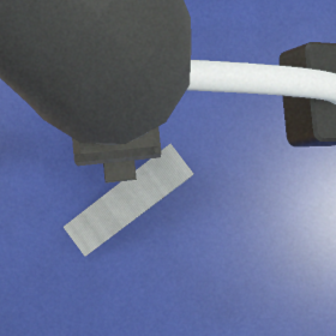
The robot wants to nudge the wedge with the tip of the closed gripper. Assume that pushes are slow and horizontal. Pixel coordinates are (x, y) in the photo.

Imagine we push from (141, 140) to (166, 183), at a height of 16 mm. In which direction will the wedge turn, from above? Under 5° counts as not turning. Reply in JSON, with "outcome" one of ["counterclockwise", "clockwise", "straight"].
{"outcome": "clockwise"}
